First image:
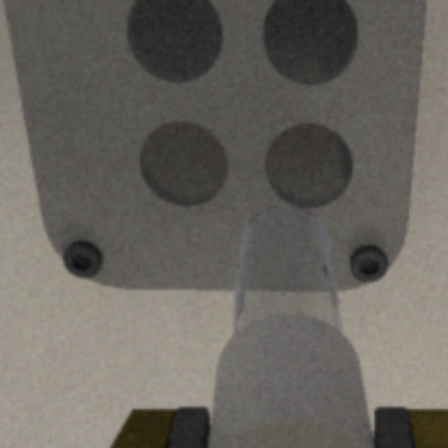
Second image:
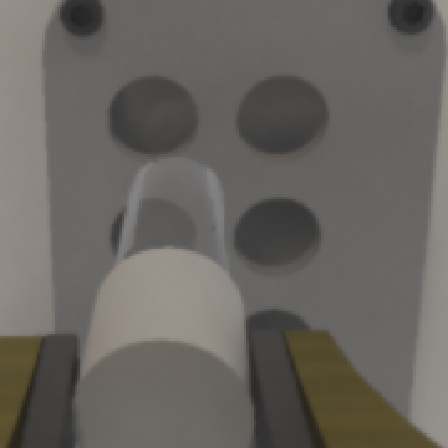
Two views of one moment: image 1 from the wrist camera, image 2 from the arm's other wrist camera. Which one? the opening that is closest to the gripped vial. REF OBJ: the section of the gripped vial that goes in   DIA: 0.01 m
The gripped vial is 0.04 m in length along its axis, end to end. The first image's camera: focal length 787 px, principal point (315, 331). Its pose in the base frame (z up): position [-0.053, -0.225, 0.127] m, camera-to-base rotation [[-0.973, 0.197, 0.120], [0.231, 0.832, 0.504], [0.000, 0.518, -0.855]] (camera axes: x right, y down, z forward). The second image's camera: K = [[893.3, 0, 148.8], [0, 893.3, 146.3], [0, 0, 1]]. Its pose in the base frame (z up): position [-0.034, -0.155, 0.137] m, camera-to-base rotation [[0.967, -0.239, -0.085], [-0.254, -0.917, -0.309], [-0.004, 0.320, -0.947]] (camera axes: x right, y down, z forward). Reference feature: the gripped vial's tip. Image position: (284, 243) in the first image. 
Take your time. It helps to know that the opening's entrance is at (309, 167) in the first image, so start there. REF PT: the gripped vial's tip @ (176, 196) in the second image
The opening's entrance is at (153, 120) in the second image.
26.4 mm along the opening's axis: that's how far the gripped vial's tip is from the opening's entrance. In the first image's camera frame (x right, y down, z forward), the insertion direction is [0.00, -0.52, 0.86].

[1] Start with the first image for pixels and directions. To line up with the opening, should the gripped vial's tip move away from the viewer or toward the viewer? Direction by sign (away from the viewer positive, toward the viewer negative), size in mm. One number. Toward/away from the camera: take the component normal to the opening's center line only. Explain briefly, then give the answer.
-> The first image: tip at (284, 243), opening at (309, 167)
The second image: tip at (176, 196), opening at (153, 120)
Let g be the gap along the axis, d the offset away from the first image's camera, and s the offset to the right in the first image
s ≈ -2.5 mm
In the first image it looks 8.4 mm out along the axis: 0.33 g + 0.94 d + 0.03 s = 8.4
In the second image it looks 8.1 mm out along the axis: 0.29 g - 0.96 d - 0.04 s = 8.1
Solving: g = 26.6 mm, d = -0.3 mm
=> +0.3
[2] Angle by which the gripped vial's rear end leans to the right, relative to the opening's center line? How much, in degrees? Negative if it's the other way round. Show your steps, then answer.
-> Tip at (284, 243)
30 mm back along its center line: (289, 405)
If it were straight, that would be at (271, 404)
The difference has a component of 18.1 px to the right
At about 12.72 px/mm, that's 18.1 / 12.72 = 1.4 mm
Its rear end leans asin(1.4 / 30) = 3° that way, so its tip points to the left
=> +3
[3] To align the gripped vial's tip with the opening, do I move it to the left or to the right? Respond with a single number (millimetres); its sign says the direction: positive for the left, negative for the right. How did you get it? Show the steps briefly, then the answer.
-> Tip at (284, 243), opening at (309, 167)
Gap along the axis ≈ 26.4 mm
Pushed straight in, it lands at (291, 163)
Its miss has a component of 17.9 px to the left
Scale that way ≈ 7.14 px/mm
Offset = 17.9 / 7.14 = 2.5 mm
=> -2.5
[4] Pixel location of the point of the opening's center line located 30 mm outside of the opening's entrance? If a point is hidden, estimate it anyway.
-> (306, 261)
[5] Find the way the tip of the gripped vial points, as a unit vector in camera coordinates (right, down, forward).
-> [-0.05, -0.52, 0.85]
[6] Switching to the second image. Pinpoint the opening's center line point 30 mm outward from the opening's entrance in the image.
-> (153, 205)
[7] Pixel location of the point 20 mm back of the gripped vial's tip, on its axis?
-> (171, 282)
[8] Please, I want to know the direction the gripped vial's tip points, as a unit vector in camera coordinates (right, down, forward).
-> [0.05, -0.32, 0.95]
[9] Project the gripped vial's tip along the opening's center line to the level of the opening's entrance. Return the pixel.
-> (171, 123)
